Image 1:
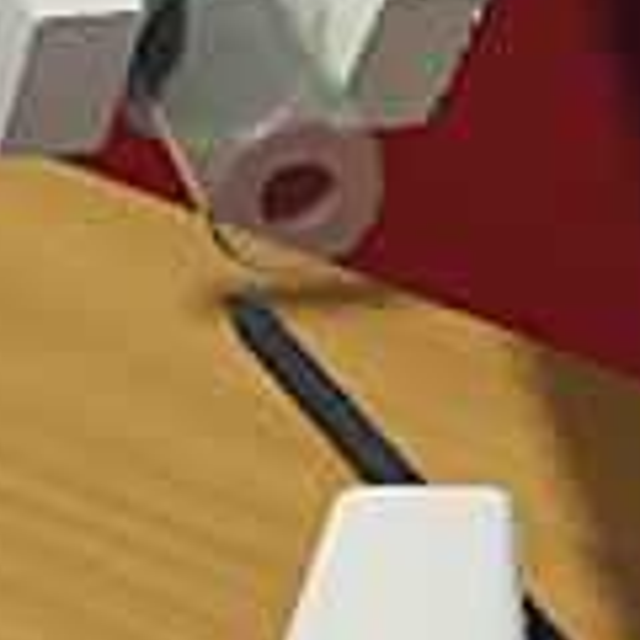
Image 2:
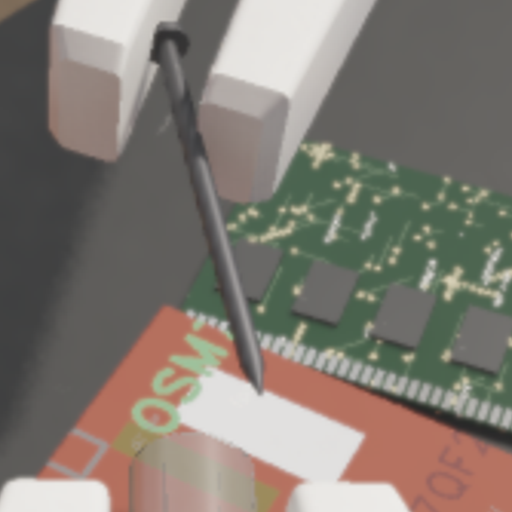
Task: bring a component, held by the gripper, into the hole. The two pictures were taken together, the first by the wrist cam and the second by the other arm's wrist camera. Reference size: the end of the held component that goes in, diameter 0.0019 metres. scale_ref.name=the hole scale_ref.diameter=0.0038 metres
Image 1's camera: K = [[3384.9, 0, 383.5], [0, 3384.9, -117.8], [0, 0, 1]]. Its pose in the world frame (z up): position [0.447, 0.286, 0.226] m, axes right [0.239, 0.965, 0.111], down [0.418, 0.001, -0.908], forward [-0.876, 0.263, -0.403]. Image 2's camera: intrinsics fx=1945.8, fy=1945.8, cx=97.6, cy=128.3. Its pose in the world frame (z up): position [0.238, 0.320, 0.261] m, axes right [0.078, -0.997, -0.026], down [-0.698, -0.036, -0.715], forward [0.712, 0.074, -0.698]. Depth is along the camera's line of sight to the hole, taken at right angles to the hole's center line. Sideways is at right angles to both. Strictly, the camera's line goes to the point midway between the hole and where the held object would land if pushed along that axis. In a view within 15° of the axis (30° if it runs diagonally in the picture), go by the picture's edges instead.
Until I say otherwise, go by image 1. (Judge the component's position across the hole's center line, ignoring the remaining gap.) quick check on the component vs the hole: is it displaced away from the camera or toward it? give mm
toward the camera, 2 mm
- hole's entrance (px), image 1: (299, 197)
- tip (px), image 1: (227, 293)
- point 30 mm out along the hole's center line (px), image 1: (522, 601)
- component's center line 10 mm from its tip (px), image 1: (330, 410)
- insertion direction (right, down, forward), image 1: [-0.30, -0.43, 0.85]
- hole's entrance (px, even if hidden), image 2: (190, 467)
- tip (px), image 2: (260, 396)
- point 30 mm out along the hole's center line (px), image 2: (181, 162)
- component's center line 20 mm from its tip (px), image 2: (205, 192)
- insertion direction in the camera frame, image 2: [-0.01, 0.69, -0.73]
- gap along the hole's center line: 7 mm
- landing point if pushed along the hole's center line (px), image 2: (265, 471)
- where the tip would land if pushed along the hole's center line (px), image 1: (188, 215)
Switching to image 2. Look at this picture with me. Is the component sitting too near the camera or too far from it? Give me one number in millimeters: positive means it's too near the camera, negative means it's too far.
-1 mm
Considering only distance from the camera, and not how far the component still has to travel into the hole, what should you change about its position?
Move it closer to the camera
